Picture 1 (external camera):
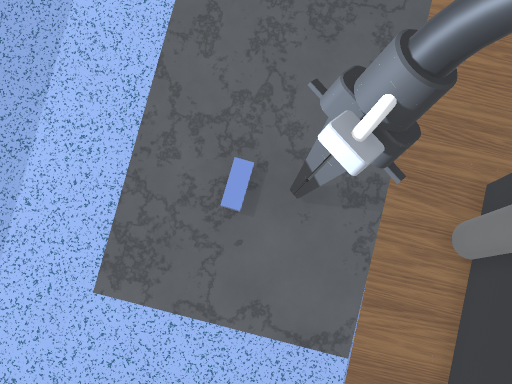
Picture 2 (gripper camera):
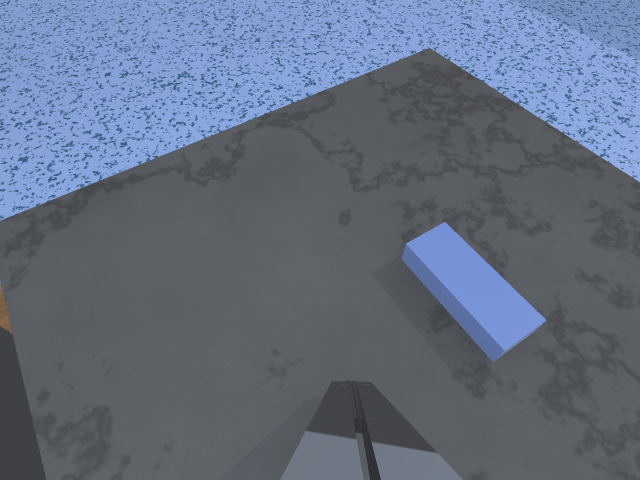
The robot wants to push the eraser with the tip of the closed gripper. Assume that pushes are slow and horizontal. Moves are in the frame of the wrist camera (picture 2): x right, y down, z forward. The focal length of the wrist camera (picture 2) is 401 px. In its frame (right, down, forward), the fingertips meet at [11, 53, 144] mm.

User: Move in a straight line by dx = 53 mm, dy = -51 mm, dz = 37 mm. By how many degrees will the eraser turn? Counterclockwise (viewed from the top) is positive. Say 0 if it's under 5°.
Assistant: -41

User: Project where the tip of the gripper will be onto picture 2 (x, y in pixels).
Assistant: [463, 243]

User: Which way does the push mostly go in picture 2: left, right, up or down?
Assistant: up
